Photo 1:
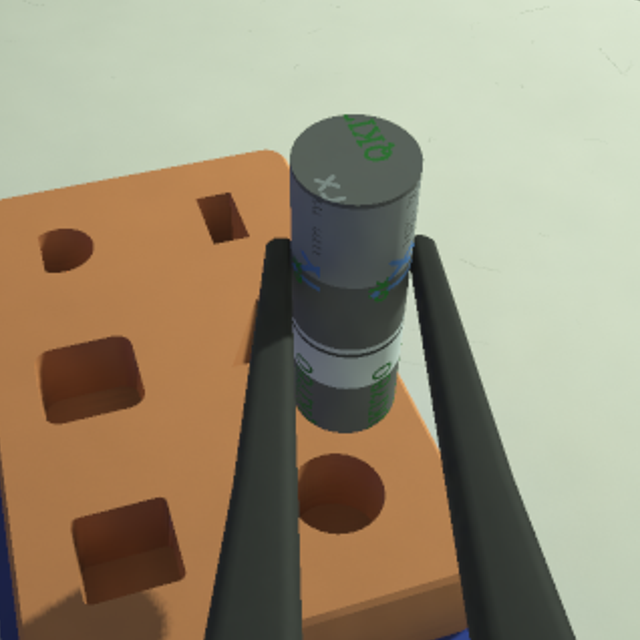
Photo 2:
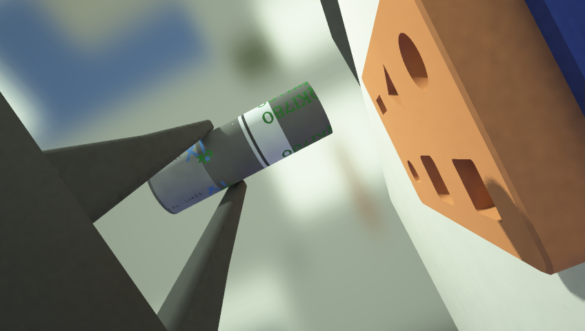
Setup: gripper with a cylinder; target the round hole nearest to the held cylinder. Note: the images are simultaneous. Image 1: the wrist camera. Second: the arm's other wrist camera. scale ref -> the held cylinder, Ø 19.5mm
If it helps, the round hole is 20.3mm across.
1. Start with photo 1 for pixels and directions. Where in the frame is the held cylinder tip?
(343, 388)
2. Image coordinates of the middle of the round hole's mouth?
(337, 492)
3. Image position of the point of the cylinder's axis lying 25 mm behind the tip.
(347, 306)
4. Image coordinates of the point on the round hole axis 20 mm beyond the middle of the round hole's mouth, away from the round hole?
(339, 432)
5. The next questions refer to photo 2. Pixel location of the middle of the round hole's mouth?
(412, 62)
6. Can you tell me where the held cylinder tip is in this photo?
(319, 107)
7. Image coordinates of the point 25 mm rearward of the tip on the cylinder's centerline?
(253, 141)
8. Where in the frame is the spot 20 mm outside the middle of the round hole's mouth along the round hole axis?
(355, 90)
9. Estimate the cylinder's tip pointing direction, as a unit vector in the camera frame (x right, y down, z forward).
[0.89, -0.46, -0.04]
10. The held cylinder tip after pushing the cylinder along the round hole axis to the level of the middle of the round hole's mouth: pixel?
(412, 61)
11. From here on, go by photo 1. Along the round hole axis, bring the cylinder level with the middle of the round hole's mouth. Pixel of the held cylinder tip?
(338, 493)
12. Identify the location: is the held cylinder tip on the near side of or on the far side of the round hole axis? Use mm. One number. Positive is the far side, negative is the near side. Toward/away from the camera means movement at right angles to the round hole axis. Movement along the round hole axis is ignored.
-0.1
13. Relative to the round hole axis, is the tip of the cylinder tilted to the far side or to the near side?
Far side
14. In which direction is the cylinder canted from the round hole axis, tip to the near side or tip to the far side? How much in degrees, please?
7° to the far side
